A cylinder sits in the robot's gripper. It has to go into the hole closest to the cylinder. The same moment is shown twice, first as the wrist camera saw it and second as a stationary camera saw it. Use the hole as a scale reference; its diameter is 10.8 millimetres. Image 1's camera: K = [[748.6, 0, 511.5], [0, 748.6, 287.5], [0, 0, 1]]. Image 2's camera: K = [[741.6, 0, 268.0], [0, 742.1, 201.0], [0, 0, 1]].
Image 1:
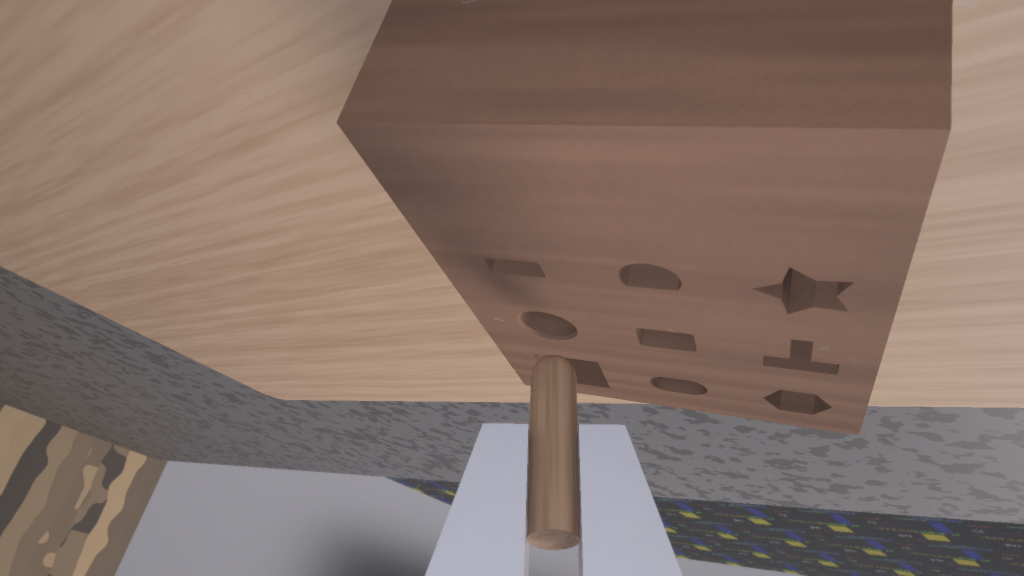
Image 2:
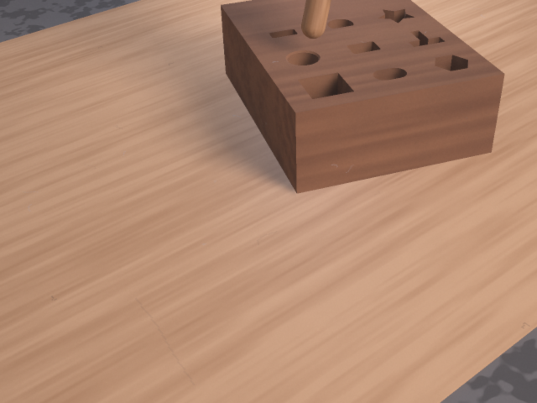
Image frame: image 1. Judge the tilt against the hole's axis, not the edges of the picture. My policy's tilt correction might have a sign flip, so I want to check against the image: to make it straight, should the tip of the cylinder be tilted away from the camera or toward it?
The tip should be tilted toward the camera.
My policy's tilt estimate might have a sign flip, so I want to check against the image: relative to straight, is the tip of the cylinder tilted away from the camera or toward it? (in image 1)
The tip is tilted away from the camera.
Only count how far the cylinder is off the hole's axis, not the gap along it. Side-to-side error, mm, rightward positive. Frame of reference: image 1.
2.7 mm
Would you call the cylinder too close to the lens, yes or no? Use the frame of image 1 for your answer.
Yes
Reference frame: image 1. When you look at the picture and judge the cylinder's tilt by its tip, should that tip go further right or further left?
The tip should go further right.
